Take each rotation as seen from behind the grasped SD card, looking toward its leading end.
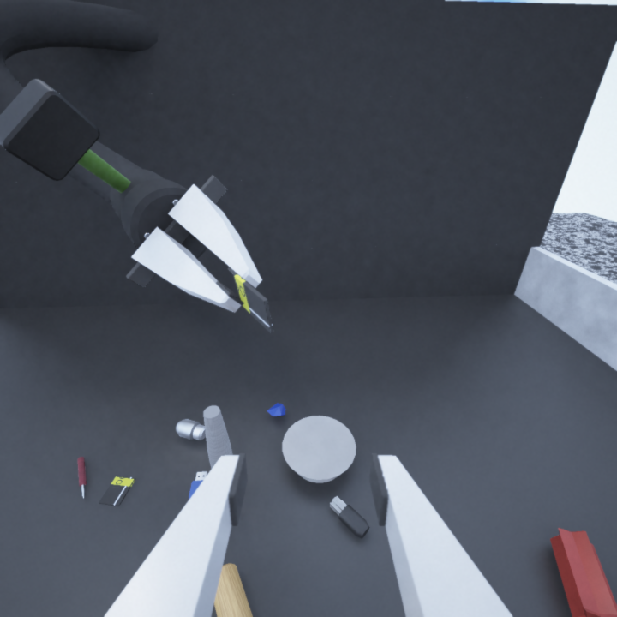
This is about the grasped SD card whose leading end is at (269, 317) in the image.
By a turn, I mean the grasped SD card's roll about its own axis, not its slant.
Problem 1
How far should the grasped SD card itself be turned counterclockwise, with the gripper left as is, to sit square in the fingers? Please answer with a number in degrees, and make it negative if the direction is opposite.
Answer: -30.3

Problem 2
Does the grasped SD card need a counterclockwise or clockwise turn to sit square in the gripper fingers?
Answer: Clockwise
